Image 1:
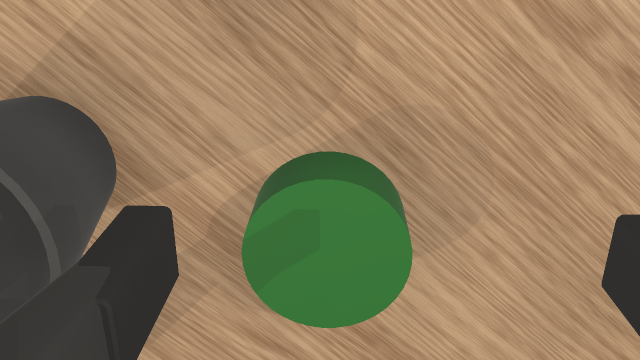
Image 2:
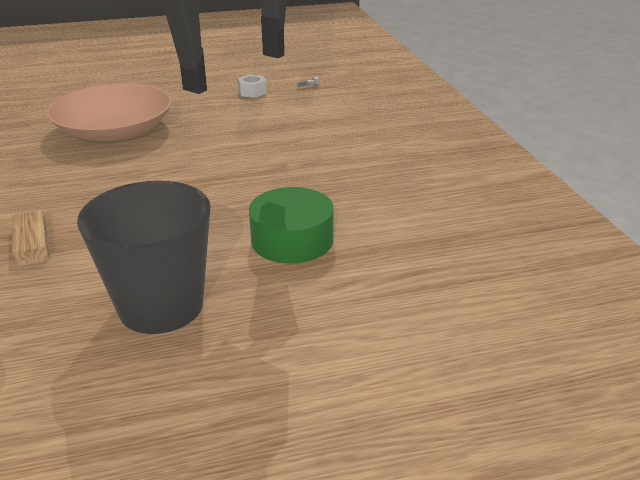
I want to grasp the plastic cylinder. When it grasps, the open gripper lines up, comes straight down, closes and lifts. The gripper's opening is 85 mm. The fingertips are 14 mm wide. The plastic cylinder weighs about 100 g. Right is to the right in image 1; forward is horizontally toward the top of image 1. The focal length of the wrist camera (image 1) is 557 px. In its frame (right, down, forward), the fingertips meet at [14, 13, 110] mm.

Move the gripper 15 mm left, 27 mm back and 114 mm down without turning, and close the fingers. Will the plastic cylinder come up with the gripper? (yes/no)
no
